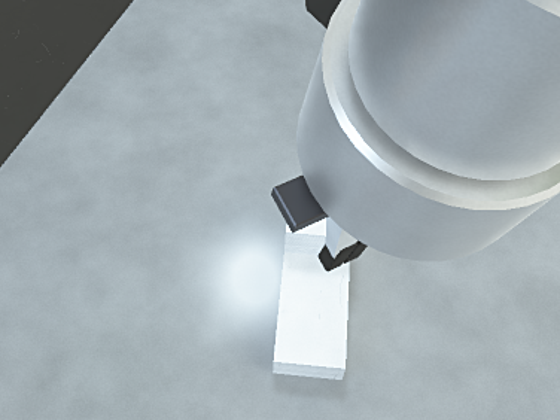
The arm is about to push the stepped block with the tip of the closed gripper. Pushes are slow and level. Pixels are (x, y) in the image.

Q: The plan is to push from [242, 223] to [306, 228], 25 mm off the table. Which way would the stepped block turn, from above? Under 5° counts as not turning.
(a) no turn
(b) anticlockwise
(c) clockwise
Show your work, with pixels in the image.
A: In the image, it goes mostly right.
The center of mass is at [315, 276]. Projected to the push's height, it's at [316, 267].
The push's line passes above the center of mass.
Pushing right, above the center of mass, turns it clockwise.
Answer: c
